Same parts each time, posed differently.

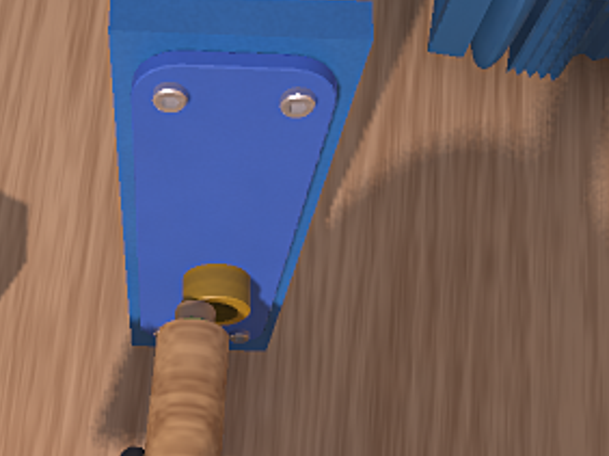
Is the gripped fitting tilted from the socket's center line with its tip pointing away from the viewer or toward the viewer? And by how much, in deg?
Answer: 8° away
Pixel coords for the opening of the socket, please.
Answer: (215, 312)
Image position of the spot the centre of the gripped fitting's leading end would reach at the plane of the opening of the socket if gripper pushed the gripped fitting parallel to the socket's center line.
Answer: (195, 307)
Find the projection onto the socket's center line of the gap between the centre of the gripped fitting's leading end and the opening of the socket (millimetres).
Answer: 0.7

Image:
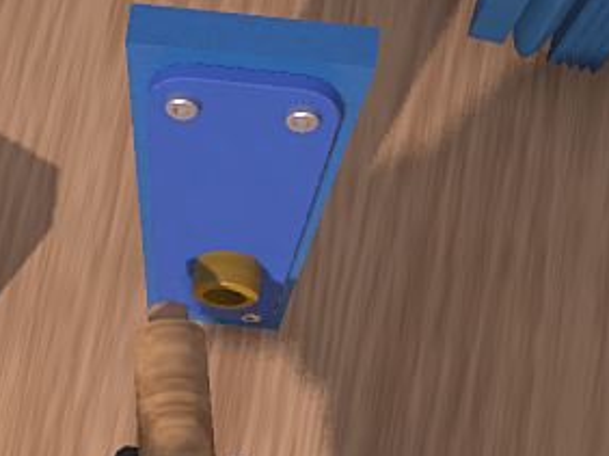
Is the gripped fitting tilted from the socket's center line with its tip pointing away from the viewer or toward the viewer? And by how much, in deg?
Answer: 13° away
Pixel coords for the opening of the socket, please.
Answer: (224, 297)
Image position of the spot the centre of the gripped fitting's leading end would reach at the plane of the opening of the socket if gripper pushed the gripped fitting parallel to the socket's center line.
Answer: (172, 276)
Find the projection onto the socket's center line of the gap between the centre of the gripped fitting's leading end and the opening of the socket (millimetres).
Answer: 7.4

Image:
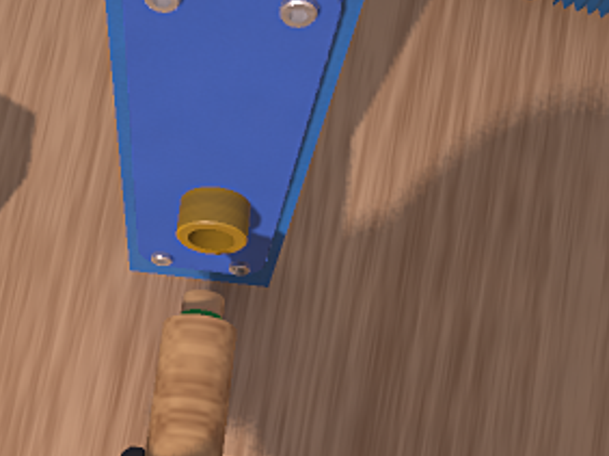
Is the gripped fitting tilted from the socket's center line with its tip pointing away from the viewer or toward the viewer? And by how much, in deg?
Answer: 0°
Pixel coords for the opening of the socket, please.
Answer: (211, 239)
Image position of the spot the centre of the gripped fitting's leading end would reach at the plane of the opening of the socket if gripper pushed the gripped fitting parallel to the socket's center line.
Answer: (211, 239)
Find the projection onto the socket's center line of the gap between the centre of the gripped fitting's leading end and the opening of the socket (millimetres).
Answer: 11.6

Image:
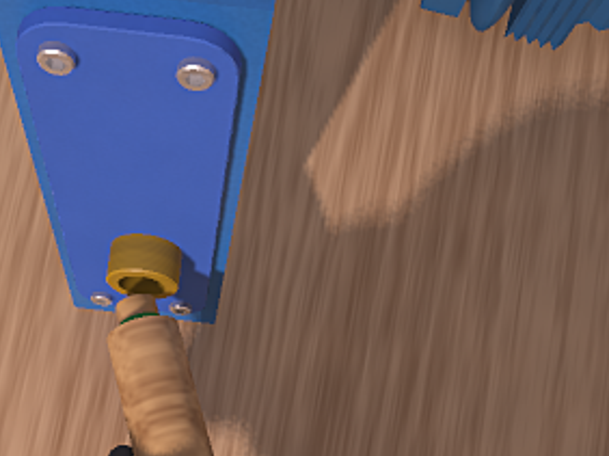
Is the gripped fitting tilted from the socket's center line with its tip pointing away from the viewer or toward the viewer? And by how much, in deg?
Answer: 6° away
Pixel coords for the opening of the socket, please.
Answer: (141, 286)
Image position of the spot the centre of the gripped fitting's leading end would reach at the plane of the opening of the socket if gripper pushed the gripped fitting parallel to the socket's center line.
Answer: (136, 292)
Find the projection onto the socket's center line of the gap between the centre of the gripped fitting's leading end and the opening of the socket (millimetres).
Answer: 2.1

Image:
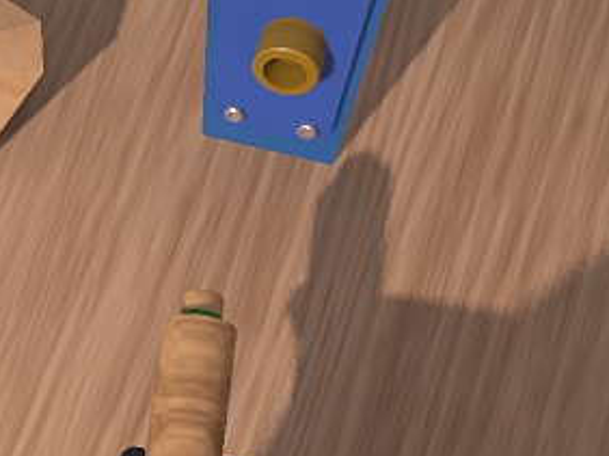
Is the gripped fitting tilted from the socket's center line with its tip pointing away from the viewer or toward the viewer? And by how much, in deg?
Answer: 1° toward
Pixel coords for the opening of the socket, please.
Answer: (284, 73)
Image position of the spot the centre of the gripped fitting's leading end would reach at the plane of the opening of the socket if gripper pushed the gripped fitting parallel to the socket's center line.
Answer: (269, 61)
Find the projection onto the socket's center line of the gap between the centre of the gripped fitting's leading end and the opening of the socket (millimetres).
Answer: 50.9

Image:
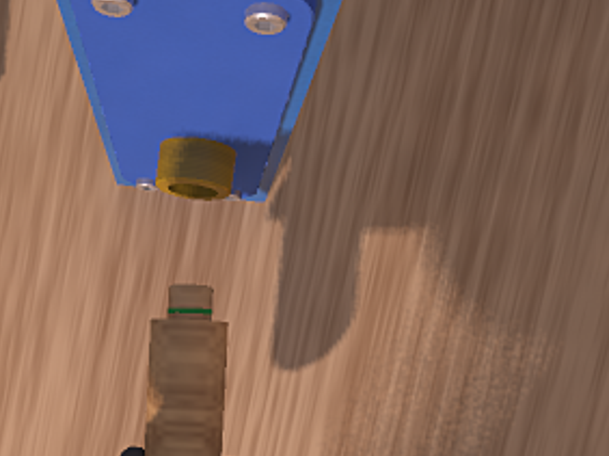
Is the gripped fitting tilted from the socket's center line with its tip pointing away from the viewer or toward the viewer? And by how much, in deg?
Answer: 2° toward
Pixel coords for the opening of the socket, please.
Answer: (192, 190)
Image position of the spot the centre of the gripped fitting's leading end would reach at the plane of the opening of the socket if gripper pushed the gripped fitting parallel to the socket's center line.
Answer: (204, 189)
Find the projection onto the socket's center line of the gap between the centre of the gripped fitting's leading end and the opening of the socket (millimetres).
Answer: 17.0
